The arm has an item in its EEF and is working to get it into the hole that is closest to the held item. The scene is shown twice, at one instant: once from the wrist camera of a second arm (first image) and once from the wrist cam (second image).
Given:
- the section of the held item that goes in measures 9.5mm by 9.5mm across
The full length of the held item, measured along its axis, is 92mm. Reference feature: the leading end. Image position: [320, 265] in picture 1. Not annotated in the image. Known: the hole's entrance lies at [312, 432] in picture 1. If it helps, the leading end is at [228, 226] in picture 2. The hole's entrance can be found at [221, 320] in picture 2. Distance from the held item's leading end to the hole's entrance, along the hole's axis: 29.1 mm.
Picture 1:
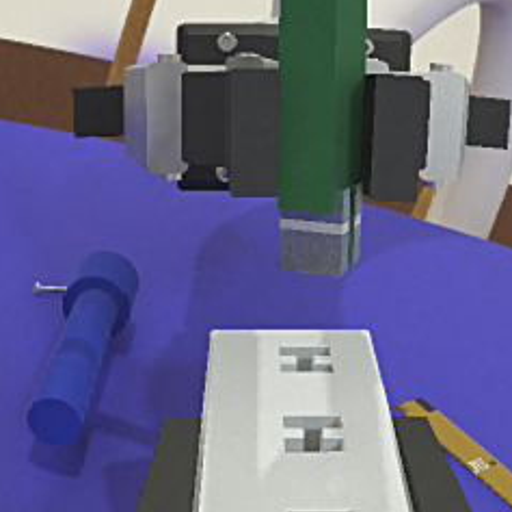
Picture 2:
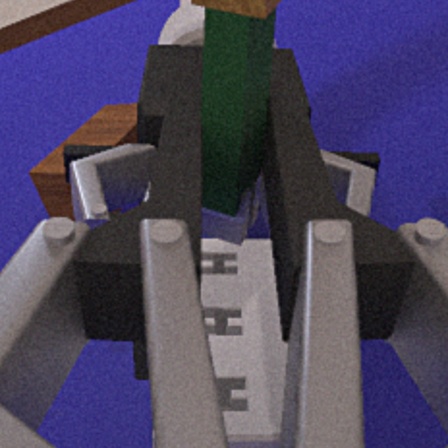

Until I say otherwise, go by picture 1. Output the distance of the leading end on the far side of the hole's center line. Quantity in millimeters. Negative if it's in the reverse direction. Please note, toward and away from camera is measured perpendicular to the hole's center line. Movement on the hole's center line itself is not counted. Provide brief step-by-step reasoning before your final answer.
Picture 1: leading end at [320, 265], hole at [312, 432]
Picture 2: leading end at [228, 226], hole at [221, 320]
Let g be the gap along the axis, d the offset away from picture 1's camera, and s the offset to the right in picture 1
s ≈ -0.2 mm
In picture 1 it looks 25.0 mm out along the axis: 0.8 g + 0.6 d = 25.0
In picture 2 it looks 20.0 mm out along the axis: 0.75 g - 0.66 d + 0.02 s = 20.0
Solving: g = 29.1 mm, d = 2.8 mm
So: 2.8
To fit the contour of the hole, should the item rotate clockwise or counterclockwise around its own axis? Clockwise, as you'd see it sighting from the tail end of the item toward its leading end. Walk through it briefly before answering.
Across its leading end, its midline runs from [292, 262] to [348, 269]
Matched to the hole, that would run from [290, 265] to [349, 266]
So it's rolled about 24° clockwise
So: Counterclockwise
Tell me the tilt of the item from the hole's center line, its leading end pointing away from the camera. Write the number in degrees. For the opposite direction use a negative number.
-9
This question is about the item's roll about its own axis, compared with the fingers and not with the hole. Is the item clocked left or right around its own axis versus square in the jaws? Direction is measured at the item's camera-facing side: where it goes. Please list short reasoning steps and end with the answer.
Across its leading end, its midline runs from [292, 262] to [348, 269]
Square in the fingers, that would run from [290, 265] to [349, 266]
So it's rolled about 24° left
So: Left
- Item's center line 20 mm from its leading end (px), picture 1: [323, 133]
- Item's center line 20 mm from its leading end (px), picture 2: [233, 149]
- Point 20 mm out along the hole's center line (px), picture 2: [225, 253]
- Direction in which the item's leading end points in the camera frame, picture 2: [-0.02, 0.88, 0.47]
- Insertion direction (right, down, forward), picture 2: [-0.03, 0.94, 0.33]
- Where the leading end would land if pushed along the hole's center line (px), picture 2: [221, 329]
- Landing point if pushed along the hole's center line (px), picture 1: [312, 421]
